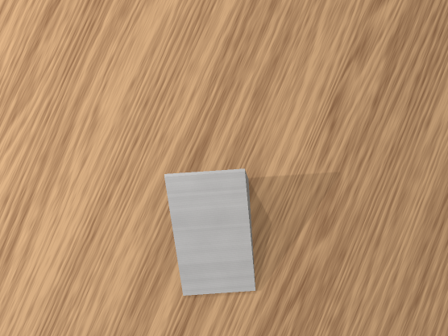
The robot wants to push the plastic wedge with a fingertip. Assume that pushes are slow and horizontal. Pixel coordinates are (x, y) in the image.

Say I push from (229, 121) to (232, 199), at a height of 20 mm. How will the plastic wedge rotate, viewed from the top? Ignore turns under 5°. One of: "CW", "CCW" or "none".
CW

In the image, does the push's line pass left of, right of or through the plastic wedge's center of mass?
Right of it

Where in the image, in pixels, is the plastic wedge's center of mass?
(212, 218)
